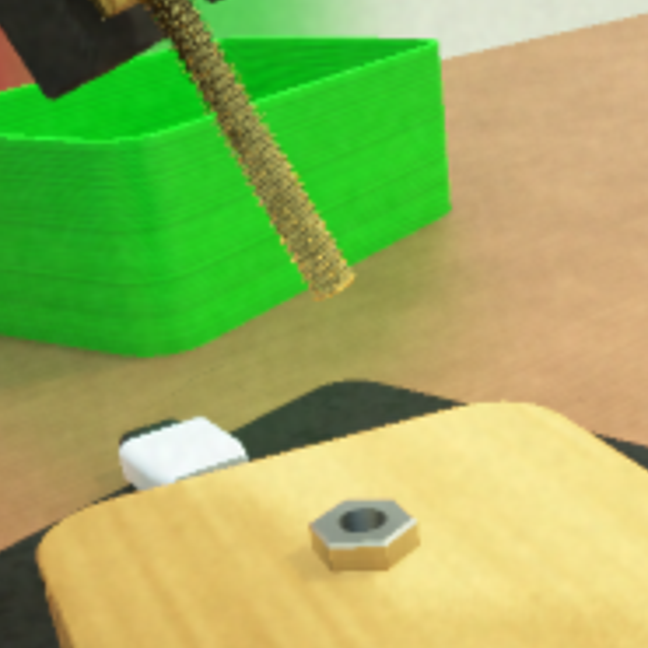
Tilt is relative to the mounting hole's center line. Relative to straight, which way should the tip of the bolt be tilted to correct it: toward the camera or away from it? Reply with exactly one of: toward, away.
away
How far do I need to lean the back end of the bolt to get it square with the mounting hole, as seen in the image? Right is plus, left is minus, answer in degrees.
23°
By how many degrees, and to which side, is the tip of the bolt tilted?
23° to the right
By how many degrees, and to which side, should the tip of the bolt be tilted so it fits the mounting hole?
23° to the left
